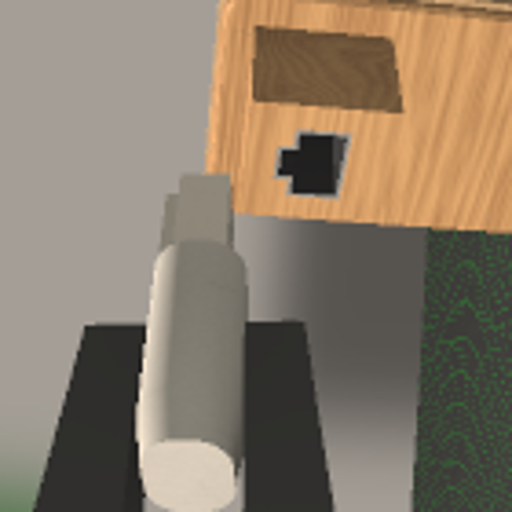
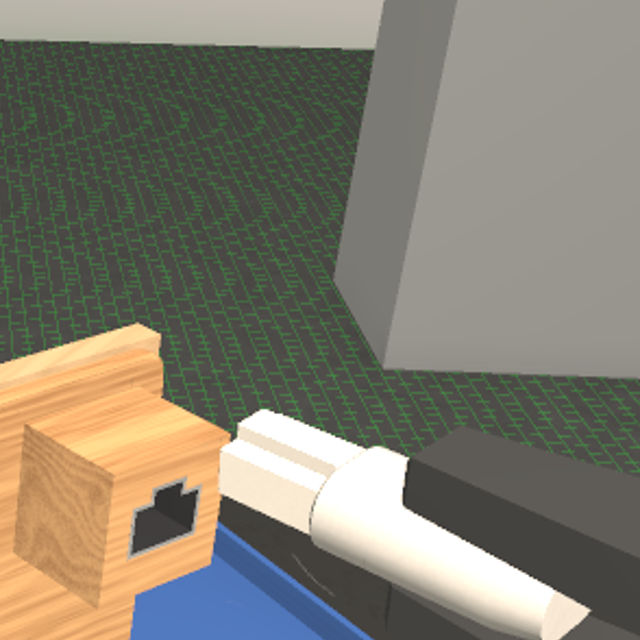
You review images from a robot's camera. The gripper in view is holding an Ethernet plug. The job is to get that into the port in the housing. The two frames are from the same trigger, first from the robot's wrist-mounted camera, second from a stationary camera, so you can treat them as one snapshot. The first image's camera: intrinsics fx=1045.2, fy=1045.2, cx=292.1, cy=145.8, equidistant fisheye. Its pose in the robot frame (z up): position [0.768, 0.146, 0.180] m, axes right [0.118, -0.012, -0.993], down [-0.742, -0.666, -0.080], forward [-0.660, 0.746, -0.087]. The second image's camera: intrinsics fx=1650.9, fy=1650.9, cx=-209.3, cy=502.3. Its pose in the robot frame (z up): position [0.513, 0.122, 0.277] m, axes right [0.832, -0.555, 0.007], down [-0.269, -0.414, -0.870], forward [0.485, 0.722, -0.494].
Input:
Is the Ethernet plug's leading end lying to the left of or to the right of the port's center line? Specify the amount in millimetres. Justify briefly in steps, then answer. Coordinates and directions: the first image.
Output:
Tip at (208, 205), port at (318, 165)
Gap along the axis ≈ 11.1 mm
Pushed straight in, it lands at (212, 150)
Its miss has a component of 106.3 px left
Scale that way ≈ 6.93 px/mm
Offset = 106.3 / 6.93 = 15.3 mm
Answer: 15.3 mm left
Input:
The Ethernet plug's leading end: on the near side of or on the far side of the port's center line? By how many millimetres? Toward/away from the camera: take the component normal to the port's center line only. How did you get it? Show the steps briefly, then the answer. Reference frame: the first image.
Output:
The first image: tip at (208, 205), port at (318, 165)
The second image: tip at (246, 451), port at (164, 521)
Let g be the gap along the axis, d the offset away from the first image's camera, and s the offset to the right in the first image
s ≈ -15.3 mm
In the first image it looks 4.8 mm out along the axis: 0.68 g + 0.73 d + 0.05 s = 4.8
In the second image it looks 4.2 mm out along the axis: 0.82 g - 0.43 d + 0.39 s = 4.2
Solving: g = 11.0 mm, d = -2.6 mm
Answer: 2.6 mm to the near side
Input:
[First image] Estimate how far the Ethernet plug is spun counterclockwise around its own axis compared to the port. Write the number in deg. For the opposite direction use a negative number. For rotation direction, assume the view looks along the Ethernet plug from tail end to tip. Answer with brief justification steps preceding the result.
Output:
Across its tip, its midline runs from (176, 206) to (240, 205)
Matched to the port, that would run from (176, 202) to (240, 208)
So it's rolled about 7° counterclockwise
Answer: 7
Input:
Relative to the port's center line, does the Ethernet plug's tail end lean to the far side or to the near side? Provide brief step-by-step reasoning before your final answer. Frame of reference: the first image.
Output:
Tip at (208, 205)
30 mm back along its center line: (195, 373)
If it were straight, that would be at (197, 387)
The difference has a component of 13.4 px to the near side
At about 5.0 px/mm, that's 13.4 / 5.0 = 2.7 mm
Its tail end leans asin(2.7 / 30) = 5° that way, so its tip points to the far side
Answer: Near side
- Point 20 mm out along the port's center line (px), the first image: (322, 268)
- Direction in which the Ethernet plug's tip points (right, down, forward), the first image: [-0.01, -0.60, 0.80]
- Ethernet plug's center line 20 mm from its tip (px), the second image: (381, 510)
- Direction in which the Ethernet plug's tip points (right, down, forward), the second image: [-0.63, -0.38, 0.68]
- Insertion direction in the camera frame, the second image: [-0.55, -0.41, 0.72]
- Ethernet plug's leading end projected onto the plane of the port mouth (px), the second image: (184, 419)
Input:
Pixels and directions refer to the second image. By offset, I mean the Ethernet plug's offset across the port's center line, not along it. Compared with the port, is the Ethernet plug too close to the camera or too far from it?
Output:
Too close
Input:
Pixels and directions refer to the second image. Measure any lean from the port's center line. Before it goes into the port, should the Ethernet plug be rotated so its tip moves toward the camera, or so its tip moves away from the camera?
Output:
It should be rotated so its tip moves away from the camera.
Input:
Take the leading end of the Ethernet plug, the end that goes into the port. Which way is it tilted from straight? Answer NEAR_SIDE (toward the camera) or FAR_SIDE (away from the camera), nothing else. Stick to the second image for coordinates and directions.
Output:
NEAR_SIDE
